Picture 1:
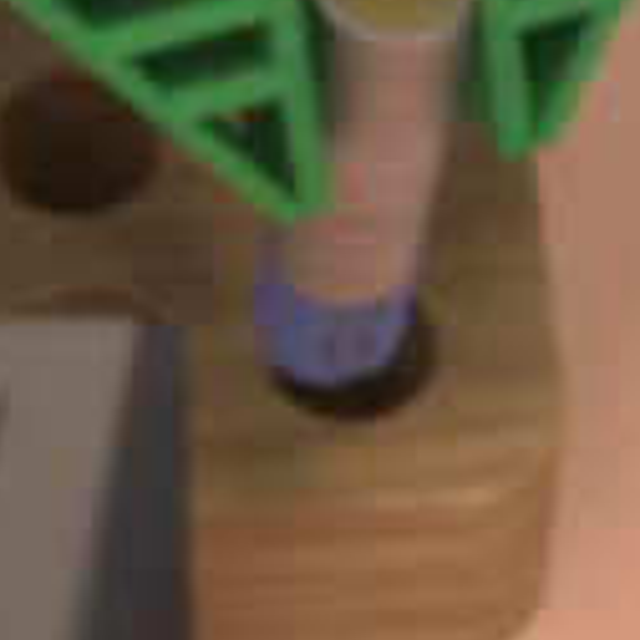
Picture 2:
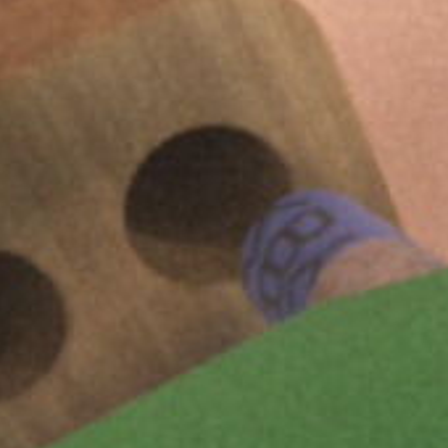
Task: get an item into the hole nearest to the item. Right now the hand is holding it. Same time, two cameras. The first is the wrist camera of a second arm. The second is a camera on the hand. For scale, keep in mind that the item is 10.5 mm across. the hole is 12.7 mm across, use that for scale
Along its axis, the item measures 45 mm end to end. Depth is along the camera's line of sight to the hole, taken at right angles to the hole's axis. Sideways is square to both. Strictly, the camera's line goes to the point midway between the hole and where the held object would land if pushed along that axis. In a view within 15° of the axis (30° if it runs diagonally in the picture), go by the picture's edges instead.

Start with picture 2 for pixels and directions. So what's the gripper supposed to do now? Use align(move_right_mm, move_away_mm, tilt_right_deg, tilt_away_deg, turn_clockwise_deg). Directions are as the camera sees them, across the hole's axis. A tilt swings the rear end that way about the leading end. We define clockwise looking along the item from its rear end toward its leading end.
align(-2.5, -2.8, -4, 4, 0)
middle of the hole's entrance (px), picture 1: (349, 342)
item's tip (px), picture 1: (325, 318)
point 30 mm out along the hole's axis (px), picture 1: (355, 110)
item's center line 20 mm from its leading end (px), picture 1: (354, 171)
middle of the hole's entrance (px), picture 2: (213, 209)
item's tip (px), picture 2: (309, 259)
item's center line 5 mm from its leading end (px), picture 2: (338, 281)
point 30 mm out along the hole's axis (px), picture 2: (392, 397)
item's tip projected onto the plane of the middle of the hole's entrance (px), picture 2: (261, 211)
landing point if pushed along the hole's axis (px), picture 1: (324, 383)
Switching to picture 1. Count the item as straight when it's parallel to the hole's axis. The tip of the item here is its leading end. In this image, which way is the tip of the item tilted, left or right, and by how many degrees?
Left, 5 degrees
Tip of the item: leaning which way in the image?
Left
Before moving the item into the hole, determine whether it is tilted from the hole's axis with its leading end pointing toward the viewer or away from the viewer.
away
